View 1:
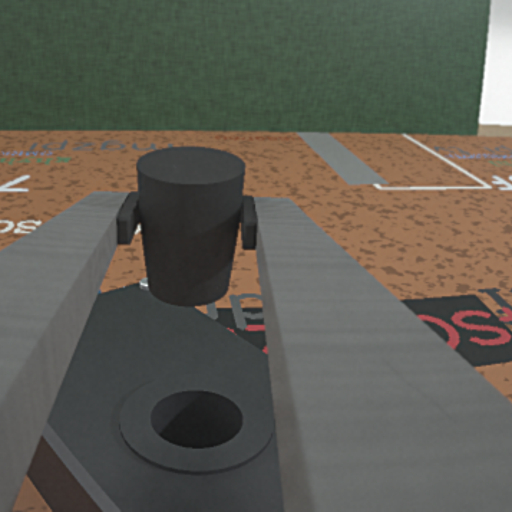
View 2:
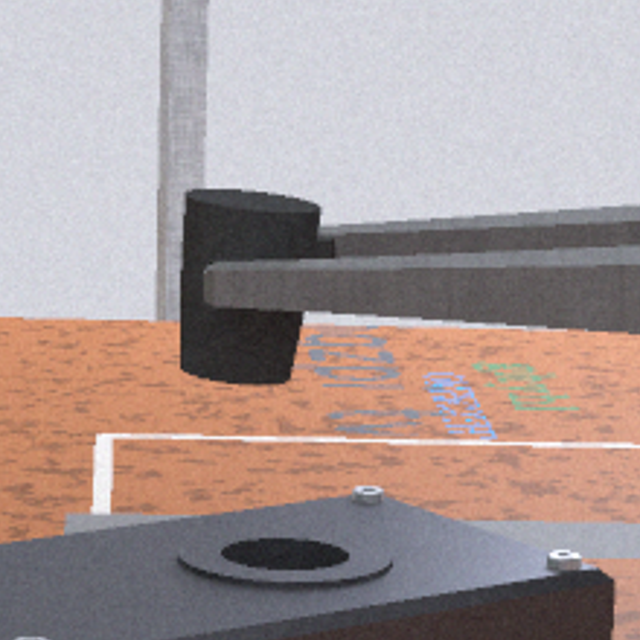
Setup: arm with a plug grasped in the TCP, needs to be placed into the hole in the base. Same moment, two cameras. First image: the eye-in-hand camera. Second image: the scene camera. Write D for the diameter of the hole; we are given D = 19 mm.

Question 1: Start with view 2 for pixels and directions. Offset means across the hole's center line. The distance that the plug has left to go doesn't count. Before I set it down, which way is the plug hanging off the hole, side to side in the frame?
Left
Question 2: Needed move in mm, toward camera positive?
-2 mm
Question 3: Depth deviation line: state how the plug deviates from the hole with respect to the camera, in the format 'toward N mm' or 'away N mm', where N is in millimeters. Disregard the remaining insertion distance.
toward 2 mm
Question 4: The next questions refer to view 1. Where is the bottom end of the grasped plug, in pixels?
(188, 284)
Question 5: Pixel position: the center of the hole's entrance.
(196, 417)
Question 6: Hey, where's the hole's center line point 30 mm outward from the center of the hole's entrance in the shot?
(200, 290)
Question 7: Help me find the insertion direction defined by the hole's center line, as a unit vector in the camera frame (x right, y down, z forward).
[-0.03, 0.96, 0.28]
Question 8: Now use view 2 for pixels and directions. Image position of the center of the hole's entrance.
(284, 554)
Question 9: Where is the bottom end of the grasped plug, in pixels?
(235, 373)
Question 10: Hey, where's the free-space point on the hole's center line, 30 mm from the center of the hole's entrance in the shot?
(291, 352)
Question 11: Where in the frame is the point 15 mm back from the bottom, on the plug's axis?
(246, 270)
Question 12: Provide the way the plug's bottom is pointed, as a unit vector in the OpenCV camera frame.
[-0.11, 0.95, 0.28]
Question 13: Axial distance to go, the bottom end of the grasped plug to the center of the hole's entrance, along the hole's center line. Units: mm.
27 mm
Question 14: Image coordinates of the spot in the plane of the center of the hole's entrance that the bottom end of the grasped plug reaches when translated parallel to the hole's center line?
(231, 555)
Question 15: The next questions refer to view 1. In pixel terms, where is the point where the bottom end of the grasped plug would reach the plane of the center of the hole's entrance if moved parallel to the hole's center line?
(186, 394)
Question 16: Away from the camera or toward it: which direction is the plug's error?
Away from the camera.
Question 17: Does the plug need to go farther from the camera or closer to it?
Closer to the camera, by 8 mm.
